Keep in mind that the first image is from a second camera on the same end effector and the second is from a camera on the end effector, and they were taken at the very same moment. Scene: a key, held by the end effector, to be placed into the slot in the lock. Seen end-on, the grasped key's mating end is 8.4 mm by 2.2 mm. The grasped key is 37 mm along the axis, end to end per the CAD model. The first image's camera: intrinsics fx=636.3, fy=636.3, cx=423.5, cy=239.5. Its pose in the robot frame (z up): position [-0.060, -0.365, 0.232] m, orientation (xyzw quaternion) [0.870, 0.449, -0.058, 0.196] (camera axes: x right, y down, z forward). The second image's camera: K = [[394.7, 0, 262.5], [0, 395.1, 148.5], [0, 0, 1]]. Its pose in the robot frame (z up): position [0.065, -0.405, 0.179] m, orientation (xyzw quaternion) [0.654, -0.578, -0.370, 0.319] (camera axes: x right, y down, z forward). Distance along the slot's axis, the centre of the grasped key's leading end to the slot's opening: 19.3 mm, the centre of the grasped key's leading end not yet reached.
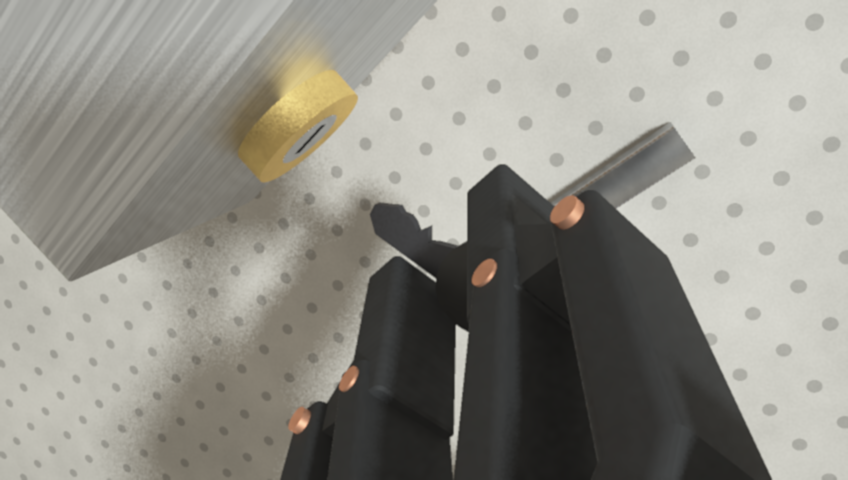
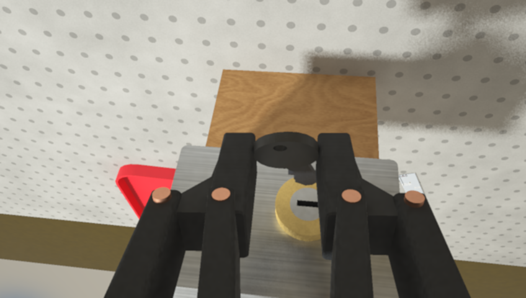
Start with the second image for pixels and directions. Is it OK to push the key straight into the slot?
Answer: No. Tilt the key's rear end 16° right and 9° to the far side, pivoting on its tip. Turn it 4° clockwise, as seen from its rear end. Shift the key 1 mm right. Then push it straight in.
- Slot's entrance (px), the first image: x=310, y=139
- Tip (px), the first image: x=374, y=208
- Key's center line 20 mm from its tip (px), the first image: x=453, y=265
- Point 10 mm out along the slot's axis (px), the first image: x=342, y=175
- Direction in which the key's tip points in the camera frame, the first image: [-0.79, -0.57, 0.21]
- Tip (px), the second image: x=308, y=182
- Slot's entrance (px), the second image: x=307, y=203
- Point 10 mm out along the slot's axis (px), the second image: x=309, y=192
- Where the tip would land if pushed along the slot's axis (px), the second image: x=306, y=204
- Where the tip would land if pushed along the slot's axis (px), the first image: x=311, y=137
